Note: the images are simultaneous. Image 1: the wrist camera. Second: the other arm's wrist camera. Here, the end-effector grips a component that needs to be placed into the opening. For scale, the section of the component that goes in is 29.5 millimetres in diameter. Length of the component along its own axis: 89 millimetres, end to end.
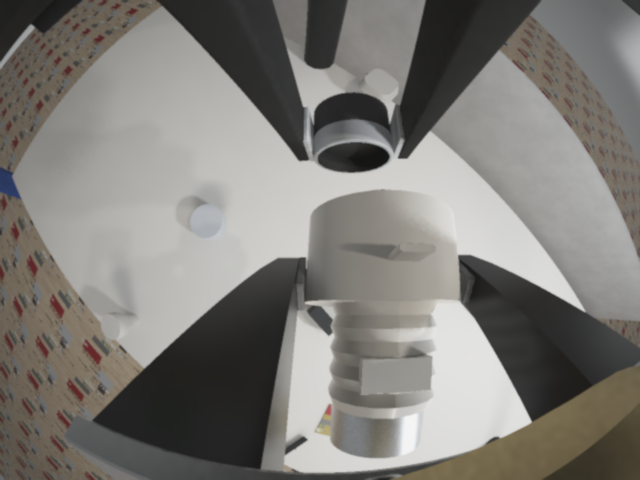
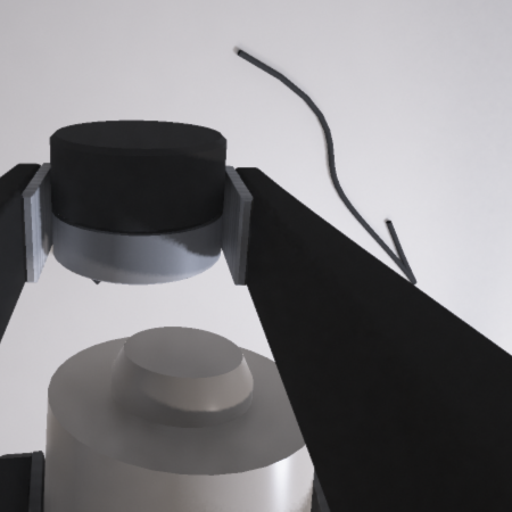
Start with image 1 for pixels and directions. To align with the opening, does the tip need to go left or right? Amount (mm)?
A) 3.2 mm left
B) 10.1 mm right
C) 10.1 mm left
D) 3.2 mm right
C

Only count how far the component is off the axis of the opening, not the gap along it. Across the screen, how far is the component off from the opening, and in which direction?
10.1 mm to the right

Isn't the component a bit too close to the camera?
Yes

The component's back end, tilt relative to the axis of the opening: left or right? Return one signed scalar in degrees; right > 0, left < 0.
-1

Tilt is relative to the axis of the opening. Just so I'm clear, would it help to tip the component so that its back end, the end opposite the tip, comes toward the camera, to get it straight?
No

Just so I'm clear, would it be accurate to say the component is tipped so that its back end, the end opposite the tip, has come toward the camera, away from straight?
Yes

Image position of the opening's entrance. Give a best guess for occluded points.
[353, 159]

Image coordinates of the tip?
[380, 203]

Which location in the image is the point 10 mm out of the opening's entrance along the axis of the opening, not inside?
[354, 180]

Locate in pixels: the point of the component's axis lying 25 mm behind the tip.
[382, 266]

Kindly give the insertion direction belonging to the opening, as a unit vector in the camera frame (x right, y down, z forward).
[-0.01, -0.99, 0.14]

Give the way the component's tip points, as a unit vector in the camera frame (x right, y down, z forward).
[0.04, -0.96, 0.29]

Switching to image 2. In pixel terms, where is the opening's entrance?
[137, 247]

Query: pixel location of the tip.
[182, 349]

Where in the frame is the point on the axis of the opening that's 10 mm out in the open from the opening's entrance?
[136, 292]

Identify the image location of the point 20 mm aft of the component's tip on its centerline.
[177, 440]

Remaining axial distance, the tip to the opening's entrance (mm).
21.1 mm

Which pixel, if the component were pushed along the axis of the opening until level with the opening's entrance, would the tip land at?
[186, 255]

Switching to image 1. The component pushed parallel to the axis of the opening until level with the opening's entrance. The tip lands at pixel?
[377, 155]

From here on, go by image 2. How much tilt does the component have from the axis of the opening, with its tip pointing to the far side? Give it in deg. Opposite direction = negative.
9

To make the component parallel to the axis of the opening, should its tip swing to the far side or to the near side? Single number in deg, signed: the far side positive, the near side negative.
-9
